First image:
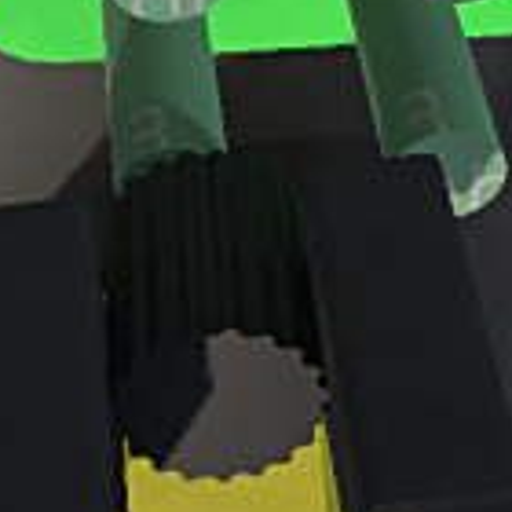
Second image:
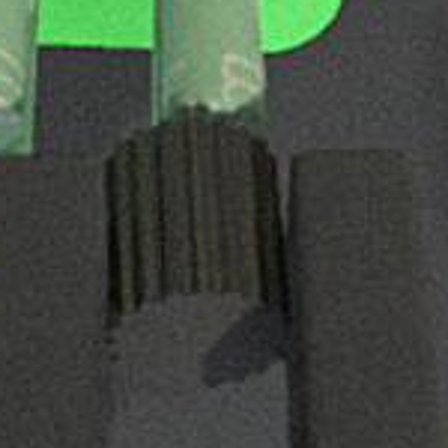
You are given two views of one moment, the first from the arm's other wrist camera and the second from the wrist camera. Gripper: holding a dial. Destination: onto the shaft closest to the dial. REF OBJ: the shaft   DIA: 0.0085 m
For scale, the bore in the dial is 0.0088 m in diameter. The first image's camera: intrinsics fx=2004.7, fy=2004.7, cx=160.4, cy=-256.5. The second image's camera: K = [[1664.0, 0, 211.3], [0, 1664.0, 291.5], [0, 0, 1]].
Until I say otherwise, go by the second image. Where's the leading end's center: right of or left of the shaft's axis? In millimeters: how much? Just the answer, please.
2.0 mm left
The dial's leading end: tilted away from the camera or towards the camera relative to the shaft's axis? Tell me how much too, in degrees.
0.0 deg
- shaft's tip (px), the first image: [173, 193]
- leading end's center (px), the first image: [206, 224]
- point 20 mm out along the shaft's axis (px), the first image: [198, 413]
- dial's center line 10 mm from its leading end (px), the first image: [213, 333]
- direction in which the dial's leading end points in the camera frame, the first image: [-0.03, -0.52, 0.86]
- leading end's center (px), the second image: [190, 171]
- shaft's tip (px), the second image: [214, 132]
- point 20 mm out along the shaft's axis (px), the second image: [218, 339]
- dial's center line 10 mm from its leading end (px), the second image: [196, 273]
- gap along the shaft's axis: 3.8 mm
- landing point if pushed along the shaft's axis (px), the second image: [189, 134]
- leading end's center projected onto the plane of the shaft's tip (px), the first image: [201, 186]
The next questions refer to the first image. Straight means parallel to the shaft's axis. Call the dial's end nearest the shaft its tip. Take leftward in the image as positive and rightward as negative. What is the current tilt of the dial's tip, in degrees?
-2.4°
